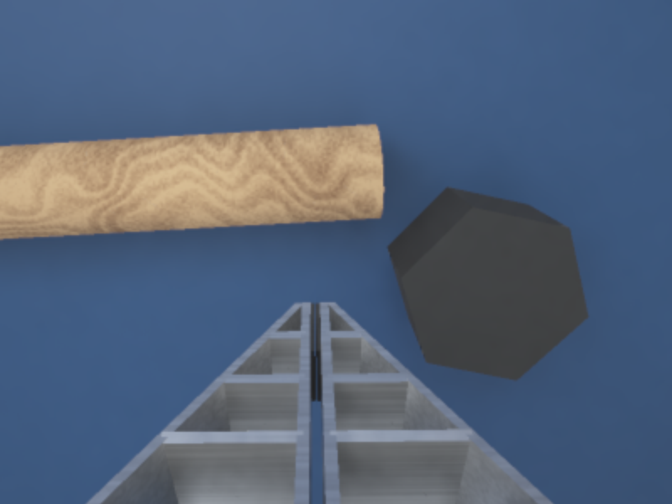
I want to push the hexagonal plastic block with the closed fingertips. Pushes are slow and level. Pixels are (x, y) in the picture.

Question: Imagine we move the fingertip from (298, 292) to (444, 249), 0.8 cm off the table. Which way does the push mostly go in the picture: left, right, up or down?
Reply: right

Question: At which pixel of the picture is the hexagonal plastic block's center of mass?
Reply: (480, 279)

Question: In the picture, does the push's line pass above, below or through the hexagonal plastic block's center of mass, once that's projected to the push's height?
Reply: Above it

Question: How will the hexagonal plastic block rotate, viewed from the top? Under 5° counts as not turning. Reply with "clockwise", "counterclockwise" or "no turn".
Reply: clockwise
